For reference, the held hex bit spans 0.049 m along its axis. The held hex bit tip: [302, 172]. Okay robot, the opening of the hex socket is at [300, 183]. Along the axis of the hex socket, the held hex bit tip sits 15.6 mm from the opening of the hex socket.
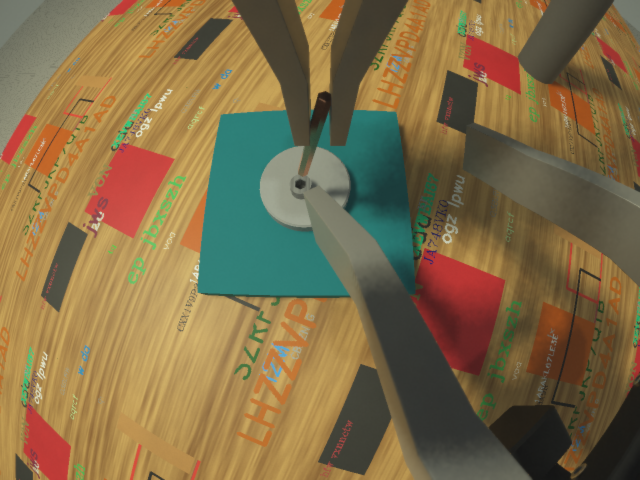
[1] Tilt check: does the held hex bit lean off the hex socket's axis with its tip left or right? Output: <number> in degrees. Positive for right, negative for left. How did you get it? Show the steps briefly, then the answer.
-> Tip at [302, 172]
30 mm back along its center line: [314, 132]
If it were straight, that would be at [297, 132]
The difference has a component of 16.4 px right
At about 2.91 px/mm, that's 16.4 / 2.91 = 5.6 mm
Its top leans asin(5.6 / 30) = 11° that way, so its tip points left
Answer: -11

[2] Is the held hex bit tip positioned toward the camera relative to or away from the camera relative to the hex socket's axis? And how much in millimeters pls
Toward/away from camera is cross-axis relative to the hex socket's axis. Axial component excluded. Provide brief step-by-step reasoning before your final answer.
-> Tip at [302, 172], hex socket at [300, 183]
Gap along the axis ≈ 15.6 mm
Pushed straight in, it lands at [304, 187]
Its miss has a component of 4.2 px toward the camera
Scale that way ≈ 1.87 px/mm
Offset = 4.2 / 1.87 = 2.2 mm
Answer: Toward, 2.2 mm

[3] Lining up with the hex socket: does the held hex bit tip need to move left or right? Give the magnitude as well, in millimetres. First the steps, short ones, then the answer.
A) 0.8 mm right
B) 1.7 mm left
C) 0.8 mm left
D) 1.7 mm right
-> Tip at [302, 172], hex socket at [300, 183]
Gap along the axis ≈ 15.6 mm
Pushed straight in, it lands at [304, 187]
Its miss has a component of 3.6 px right
Scale that way ≈ 2.08 px/mm
Offset = 3.6 / 2.08 = 1.7 mm
Answer: B

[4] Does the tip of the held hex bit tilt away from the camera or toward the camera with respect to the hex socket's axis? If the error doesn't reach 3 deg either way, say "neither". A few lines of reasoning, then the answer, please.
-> Tip at [302, 172]
30 mm back along its center line: [314, 132]
If it were straight, that would be at [297, 132]
The difference has a component of 2.1 px toward the camera
At about 2.32 px/mm, that's 2.1 / 2.32 = 0.9 mm
Its top leans asin(0.9 / 30) = 2° that way, so its tip points away from the camera
Answer: neither

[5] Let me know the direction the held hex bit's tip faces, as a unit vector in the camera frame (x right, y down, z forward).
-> [-0.18, 0.25, 0.95]

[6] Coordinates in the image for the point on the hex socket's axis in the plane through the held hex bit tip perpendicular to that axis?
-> [298, 168]

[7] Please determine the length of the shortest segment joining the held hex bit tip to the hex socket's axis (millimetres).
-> 2.8 mm
